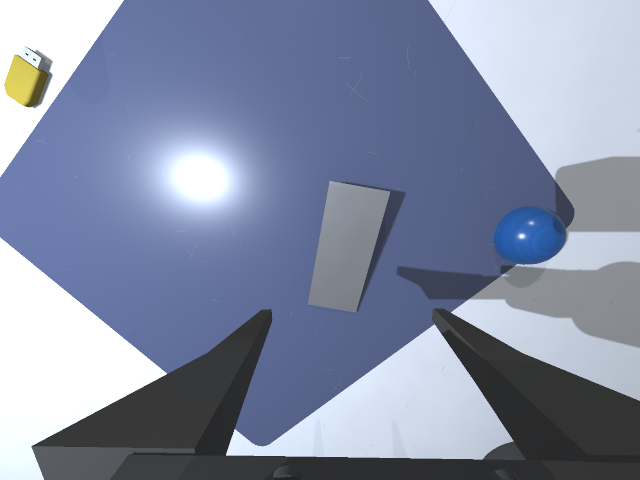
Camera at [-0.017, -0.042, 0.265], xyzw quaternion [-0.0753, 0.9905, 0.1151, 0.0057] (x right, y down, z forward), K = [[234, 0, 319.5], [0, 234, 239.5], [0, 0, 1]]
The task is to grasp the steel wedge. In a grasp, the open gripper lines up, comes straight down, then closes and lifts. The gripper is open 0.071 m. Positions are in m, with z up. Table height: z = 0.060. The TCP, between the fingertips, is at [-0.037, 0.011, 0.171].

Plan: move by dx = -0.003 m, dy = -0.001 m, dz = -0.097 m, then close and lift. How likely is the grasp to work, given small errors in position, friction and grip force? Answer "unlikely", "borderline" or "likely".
unlikely

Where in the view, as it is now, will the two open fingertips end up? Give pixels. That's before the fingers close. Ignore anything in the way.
[301, 252] and [385, 251]

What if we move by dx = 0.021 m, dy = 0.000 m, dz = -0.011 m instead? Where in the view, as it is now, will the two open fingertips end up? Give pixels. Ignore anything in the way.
[234, 295] and [378, 294]

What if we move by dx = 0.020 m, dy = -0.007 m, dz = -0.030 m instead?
[250, 268] and [376, 267]

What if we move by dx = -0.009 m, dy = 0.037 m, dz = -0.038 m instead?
[293, 335] and [405, 335]

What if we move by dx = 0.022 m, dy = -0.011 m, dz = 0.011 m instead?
[211, 297] and [394, 296]

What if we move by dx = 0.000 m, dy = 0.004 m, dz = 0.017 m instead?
[260, 347] and [450, 347]

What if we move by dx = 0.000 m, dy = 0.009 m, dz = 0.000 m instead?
[270, 331] and [427, 331]

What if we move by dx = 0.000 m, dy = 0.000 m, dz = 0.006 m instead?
[268, 322] and [438, 321]

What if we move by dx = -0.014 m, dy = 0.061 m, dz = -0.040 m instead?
[297, 366] and [403, 366]
